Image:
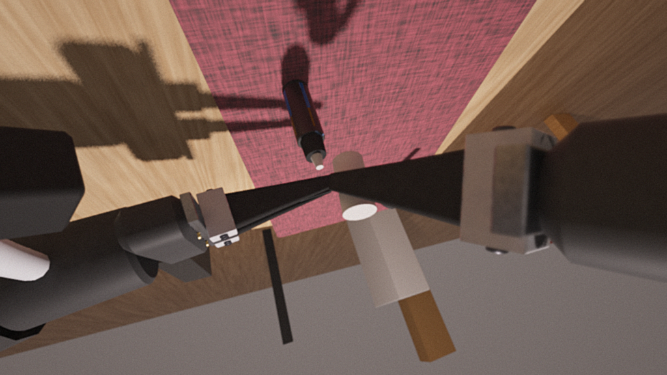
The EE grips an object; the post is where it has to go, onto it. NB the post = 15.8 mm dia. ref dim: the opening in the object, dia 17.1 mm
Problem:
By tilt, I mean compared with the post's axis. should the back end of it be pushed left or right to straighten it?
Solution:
right

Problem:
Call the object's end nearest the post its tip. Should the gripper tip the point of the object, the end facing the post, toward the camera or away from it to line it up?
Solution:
Toward the camera

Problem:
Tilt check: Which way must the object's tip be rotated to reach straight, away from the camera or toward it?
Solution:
The tip must be rotated 5° toward the camera.

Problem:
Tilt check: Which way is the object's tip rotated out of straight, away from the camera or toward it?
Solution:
The tip is rotated 5° away from the camera.

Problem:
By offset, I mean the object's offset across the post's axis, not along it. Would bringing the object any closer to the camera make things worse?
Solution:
Yes

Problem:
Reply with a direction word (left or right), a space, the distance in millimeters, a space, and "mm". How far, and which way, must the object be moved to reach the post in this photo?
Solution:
left 18.0 mm

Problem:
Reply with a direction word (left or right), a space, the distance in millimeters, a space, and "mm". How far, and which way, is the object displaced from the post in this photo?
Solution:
right 18.0 mm
